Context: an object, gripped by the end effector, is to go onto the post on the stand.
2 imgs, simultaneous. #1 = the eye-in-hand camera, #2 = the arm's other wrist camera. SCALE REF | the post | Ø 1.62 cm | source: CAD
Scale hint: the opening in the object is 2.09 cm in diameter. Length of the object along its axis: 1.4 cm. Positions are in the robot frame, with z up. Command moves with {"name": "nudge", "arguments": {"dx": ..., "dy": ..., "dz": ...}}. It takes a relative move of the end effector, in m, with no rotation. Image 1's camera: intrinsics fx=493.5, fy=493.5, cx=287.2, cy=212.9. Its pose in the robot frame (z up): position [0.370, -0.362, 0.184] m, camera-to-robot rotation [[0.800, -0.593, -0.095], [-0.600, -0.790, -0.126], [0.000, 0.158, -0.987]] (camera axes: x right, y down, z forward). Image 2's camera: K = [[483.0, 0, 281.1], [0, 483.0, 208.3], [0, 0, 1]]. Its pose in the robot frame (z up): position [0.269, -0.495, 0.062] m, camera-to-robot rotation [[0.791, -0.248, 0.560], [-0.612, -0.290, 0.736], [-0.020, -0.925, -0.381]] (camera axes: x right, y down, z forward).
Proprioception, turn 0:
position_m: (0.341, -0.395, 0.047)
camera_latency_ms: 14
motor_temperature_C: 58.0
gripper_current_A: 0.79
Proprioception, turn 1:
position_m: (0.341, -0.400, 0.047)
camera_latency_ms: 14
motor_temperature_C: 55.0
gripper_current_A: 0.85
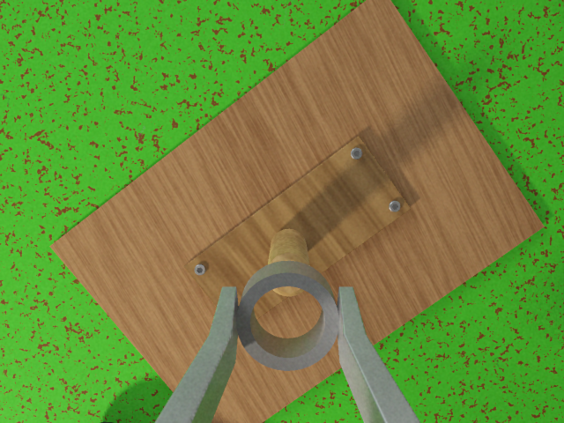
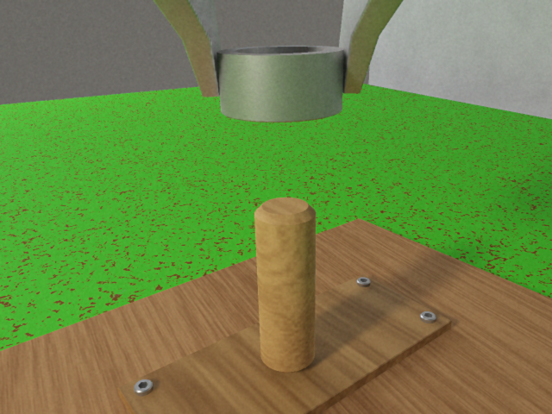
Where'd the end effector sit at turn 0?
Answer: (0.341, -0.395, 0.047)

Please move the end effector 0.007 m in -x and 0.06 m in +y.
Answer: {"name": "nudge", "arguments": {"dx": -0.007, "dy": 0.060, "dz": 0.000}}

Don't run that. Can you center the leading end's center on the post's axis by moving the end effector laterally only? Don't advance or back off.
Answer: {"name": "nudge", "arguments": {"dx": 0.001, "dy": 0.001, "dz": 0.000}}
